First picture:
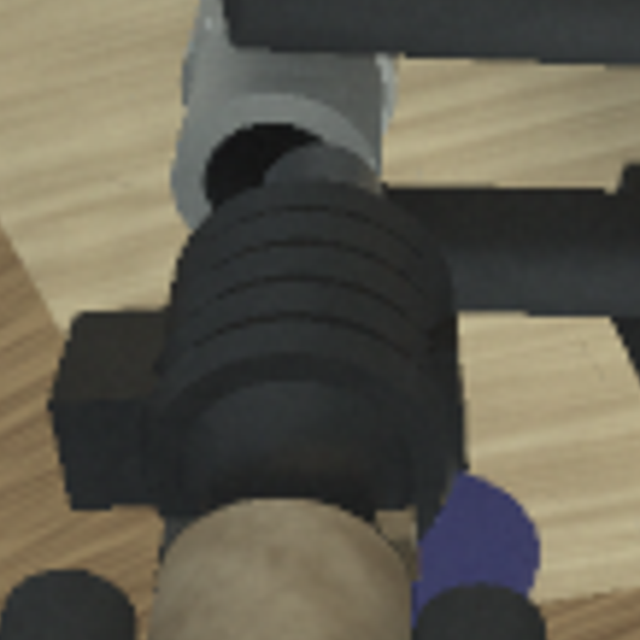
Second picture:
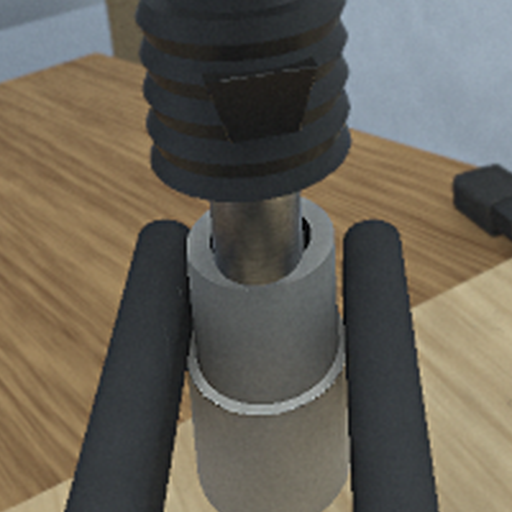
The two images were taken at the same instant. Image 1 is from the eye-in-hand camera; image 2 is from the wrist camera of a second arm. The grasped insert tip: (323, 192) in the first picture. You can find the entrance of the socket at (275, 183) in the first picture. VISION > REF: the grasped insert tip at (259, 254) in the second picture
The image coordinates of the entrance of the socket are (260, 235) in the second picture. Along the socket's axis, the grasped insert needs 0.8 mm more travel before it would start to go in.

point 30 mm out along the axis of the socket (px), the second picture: (247, 47)
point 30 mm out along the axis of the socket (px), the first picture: (247, 379)
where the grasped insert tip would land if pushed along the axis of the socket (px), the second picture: (259, 259)
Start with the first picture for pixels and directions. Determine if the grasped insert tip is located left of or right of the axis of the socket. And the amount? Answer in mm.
right, 5.1 mm
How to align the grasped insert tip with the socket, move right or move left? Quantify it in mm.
left, 5.1 mm
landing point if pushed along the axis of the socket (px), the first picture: (323, 188)
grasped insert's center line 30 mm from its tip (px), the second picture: (245, 57)
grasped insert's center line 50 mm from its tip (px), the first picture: (286, 571)
